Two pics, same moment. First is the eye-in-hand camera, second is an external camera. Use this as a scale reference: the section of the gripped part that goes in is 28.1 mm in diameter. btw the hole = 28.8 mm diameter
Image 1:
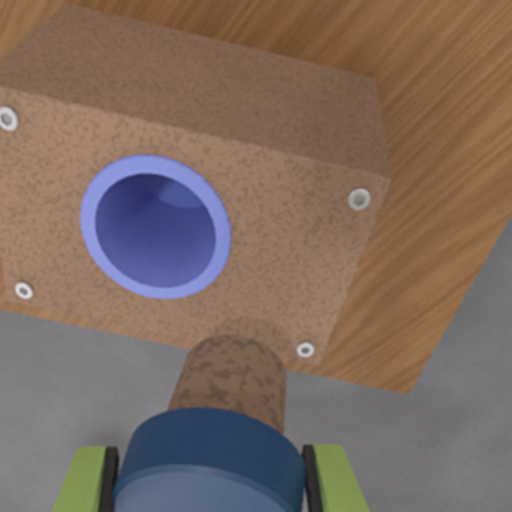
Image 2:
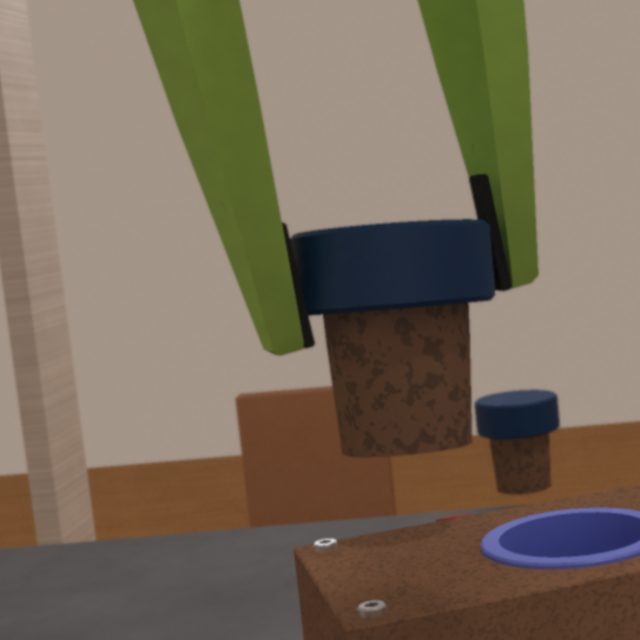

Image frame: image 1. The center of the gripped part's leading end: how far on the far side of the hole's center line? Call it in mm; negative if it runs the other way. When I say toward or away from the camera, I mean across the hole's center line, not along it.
21.3
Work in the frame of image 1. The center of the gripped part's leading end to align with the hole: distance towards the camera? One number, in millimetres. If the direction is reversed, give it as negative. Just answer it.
21.3
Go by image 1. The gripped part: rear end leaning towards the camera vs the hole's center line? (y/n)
No
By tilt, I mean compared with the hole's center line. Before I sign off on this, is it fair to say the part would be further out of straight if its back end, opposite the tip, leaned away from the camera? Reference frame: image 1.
Yes
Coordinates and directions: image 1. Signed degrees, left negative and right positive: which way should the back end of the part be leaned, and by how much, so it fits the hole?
+2°
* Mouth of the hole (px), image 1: (155, 234)
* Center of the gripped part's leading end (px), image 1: (235, 373)
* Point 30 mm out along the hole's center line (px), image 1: (128, 310)
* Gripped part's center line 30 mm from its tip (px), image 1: (215, 471)
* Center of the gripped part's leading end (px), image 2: (407, 447)
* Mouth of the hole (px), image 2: (574, 533)
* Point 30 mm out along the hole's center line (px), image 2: (560, 377)
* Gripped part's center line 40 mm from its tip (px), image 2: (390, 245)
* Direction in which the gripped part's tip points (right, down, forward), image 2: [0.08, 1.00, 0.01]
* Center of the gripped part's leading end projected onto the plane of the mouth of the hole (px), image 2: (416, 528)
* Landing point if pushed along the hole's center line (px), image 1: (241, 332)
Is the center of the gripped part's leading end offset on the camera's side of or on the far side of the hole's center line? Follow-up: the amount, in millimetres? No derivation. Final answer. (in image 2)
Far side, 14.9 mm
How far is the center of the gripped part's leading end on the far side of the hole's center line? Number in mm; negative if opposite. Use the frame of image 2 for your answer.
14.9
